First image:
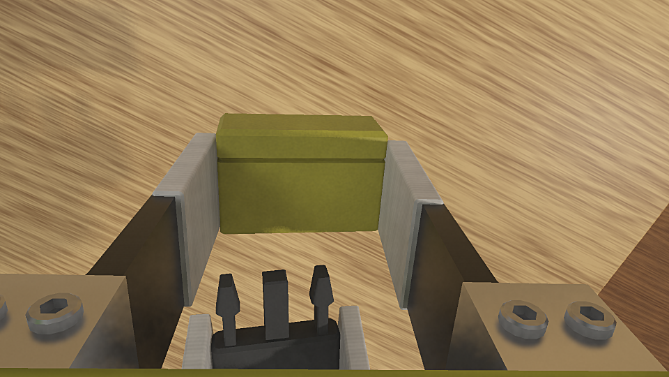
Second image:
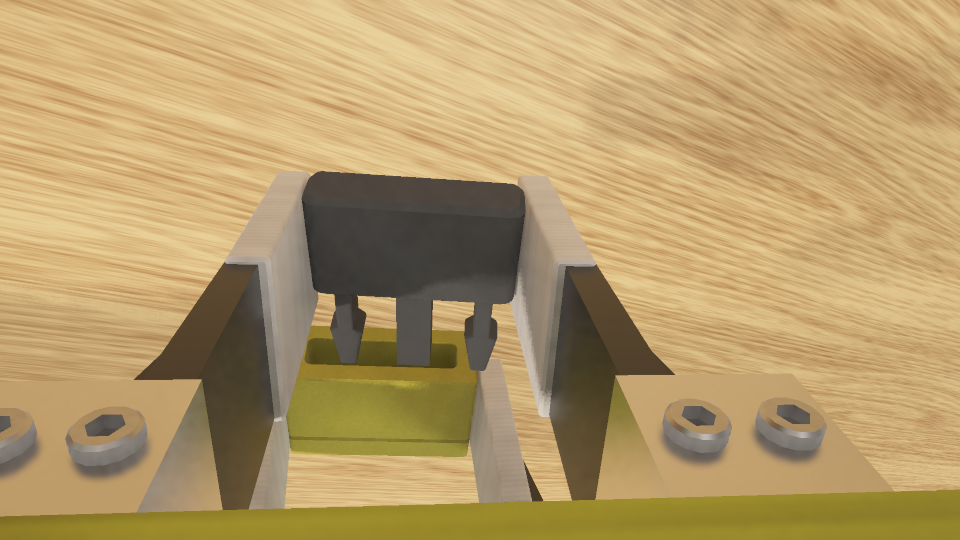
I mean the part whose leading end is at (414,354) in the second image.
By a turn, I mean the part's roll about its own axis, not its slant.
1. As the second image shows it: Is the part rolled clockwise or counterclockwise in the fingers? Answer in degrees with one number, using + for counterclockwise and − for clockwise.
-5
